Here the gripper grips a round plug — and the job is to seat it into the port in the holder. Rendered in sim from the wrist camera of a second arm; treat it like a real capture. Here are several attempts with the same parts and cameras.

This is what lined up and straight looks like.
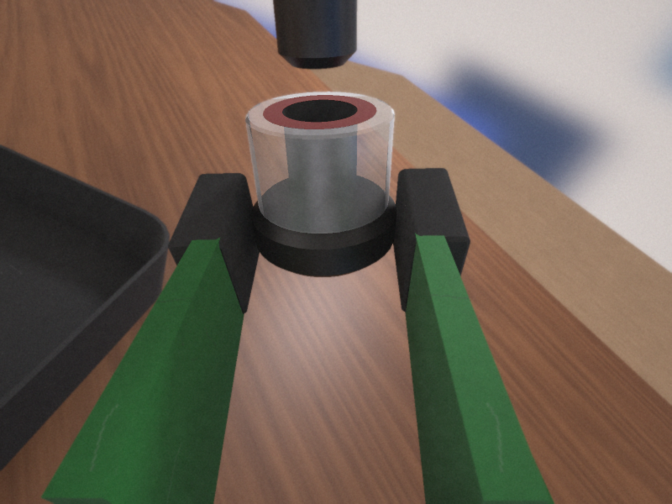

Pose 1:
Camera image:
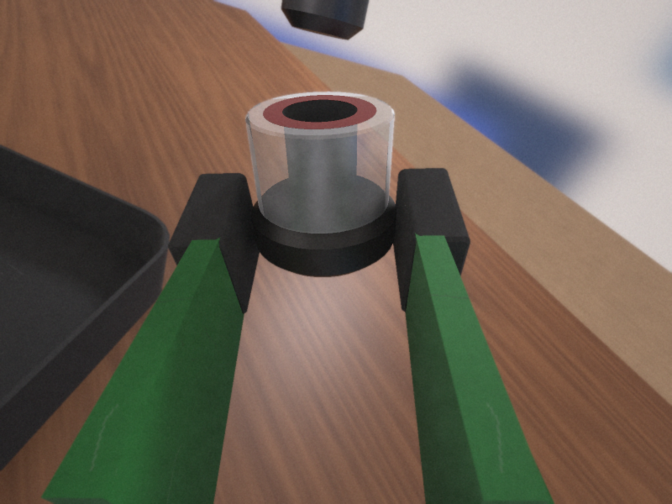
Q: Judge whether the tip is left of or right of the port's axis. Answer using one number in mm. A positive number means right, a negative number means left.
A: 0

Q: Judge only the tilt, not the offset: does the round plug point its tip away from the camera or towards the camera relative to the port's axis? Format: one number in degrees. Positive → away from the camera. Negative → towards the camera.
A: -9

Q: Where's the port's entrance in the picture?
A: (319, 110)

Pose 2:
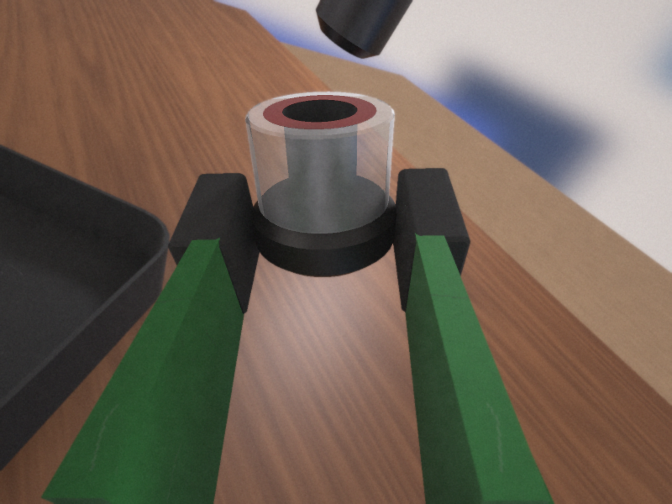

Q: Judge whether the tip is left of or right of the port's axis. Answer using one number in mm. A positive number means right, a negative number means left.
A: 4

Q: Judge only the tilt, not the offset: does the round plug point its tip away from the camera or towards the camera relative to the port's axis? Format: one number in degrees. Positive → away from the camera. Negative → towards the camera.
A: 5

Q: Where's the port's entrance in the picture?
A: (319, 110)

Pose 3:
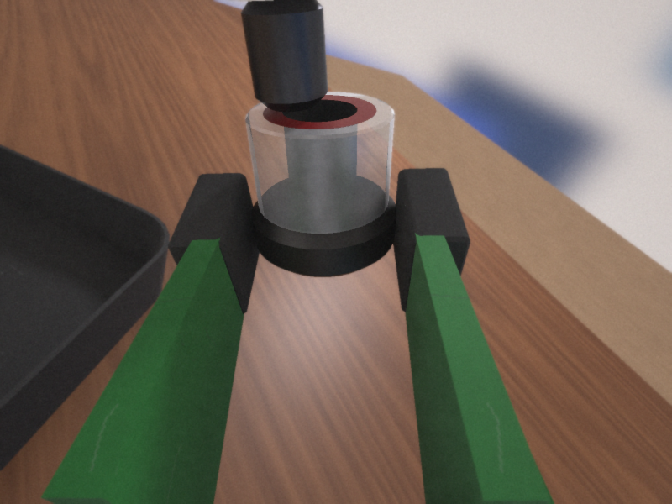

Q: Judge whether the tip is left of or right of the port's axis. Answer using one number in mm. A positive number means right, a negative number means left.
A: -4

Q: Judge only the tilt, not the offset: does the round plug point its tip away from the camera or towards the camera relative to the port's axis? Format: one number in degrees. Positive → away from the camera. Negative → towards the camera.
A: 1

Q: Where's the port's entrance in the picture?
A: (319, 110)

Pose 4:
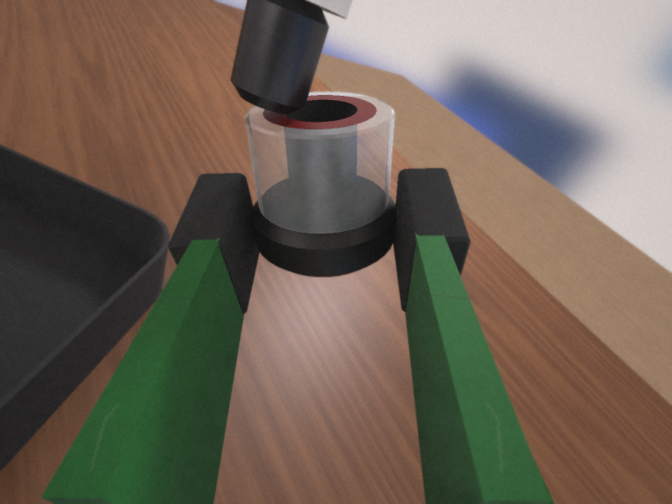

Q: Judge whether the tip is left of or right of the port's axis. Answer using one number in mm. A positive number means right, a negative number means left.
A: -8

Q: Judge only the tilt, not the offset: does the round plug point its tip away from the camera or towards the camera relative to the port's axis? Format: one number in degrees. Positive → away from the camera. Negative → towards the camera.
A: -4

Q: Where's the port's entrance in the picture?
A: (319, 110)

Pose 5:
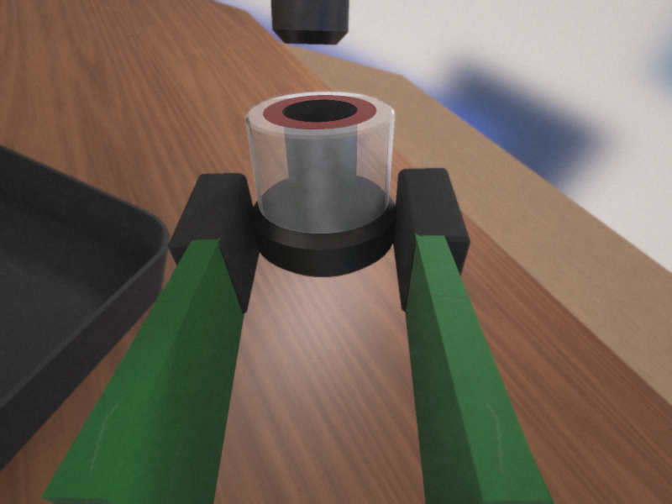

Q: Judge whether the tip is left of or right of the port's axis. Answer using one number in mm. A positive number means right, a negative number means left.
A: -1

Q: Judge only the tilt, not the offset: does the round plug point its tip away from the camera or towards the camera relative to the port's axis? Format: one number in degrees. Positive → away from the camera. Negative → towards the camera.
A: -7

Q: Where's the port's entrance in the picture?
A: (319, 110)

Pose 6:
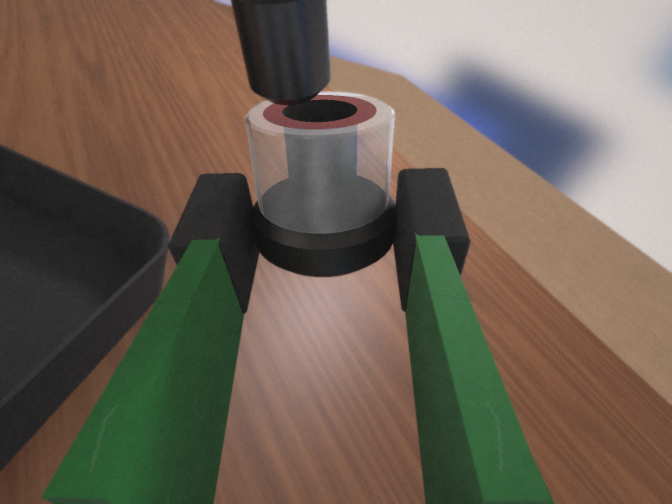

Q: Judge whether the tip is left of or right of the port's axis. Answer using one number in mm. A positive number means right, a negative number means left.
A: -4

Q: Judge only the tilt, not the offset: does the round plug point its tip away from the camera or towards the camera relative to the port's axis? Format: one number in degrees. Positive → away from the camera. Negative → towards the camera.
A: 14

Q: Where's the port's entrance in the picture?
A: (319, 110)

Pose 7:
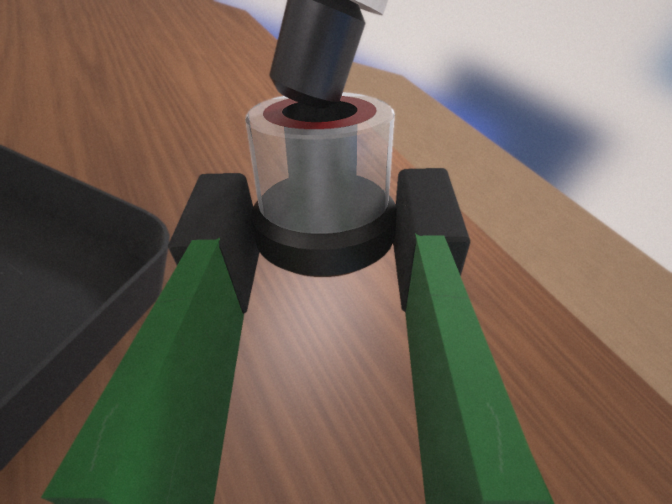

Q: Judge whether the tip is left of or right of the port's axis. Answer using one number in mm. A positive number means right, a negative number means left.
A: -3

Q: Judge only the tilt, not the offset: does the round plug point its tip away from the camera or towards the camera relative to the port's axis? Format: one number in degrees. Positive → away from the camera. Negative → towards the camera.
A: -5

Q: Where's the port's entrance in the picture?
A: (319, 110)
